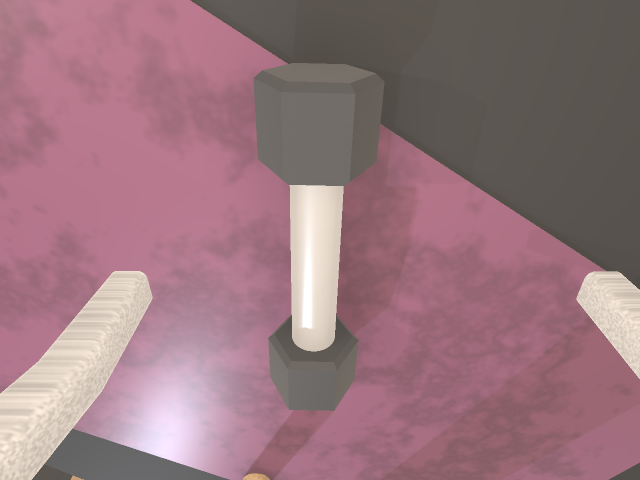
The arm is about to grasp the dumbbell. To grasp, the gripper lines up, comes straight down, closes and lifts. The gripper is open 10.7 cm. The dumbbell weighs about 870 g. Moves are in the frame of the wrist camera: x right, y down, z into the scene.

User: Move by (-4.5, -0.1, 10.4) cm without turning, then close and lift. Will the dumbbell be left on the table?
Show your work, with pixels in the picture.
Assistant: Open fingertips: (145, 261) and (359, 261)
Their height above the table: 2.1 cm
Way in: clear.
The fingers overlap it by 1.3 cm from their tips.
Width at the pads: 2.3 cm
Once gripped, the pads press on it head-on.
Weight: about 870 g
Center of mass: (315, 261), 0.1 cm horizontally from the middle of where it's gripped
The pads can hold that.
Answer: No.

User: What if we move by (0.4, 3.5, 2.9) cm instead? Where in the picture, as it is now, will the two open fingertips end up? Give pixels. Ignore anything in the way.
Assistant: (198, 387) and (535, 388)

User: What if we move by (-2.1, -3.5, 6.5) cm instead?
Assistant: (164, 182) and (428, 182)

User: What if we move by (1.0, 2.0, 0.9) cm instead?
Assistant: (199, 358) and (597, 359)

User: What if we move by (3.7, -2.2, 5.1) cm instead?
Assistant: (305, 212) and (594, 212)

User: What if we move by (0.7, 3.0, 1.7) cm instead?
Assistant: (196, 384) and (566, 385)

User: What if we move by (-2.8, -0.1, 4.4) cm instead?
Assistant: (122, 270) and (424, 271)
